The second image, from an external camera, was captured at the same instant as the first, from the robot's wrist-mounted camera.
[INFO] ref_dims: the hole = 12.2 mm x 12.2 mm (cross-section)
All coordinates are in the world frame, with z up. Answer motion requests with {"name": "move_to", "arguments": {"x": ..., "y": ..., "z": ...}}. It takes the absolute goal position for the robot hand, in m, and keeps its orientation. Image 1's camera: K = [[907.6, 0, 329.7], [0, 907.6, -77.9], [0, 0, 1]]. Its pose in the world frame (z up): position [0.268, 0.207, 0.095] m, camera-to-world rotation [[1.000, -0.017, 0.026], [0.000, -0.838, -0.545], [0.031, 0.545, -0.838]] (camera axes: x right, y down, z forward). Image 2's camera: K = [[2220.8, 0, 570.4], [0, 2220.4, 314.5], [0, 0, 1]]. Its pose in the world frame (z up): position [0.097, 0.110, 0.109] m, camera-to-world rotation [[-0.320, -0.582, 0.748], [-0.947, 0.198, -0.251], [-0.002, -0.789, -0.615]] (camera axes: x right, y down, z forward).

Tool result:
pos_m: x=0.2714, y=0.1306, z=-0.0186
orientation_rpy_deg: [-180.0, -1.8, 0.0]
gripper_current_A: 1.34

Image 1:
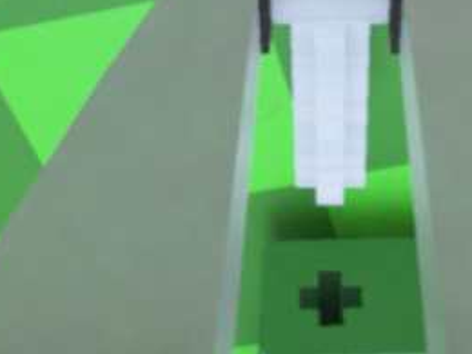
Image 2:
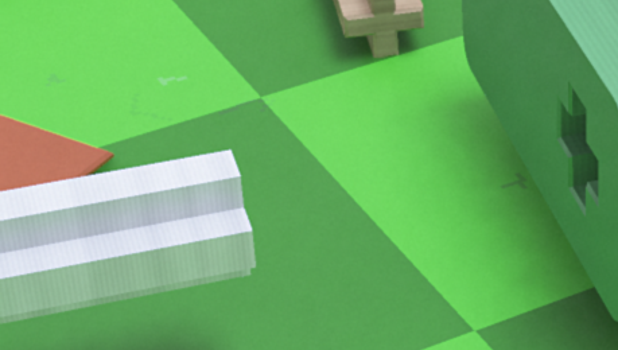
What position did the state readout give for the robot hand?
x=0.2714, y=0.1306, z=-0.0186
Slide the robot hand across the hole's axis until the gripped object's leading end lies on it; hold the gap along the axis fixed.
{"name": "move_to", "arguments": {"x": 0.2714, "y": 0.1306, "z": -0.0186}}
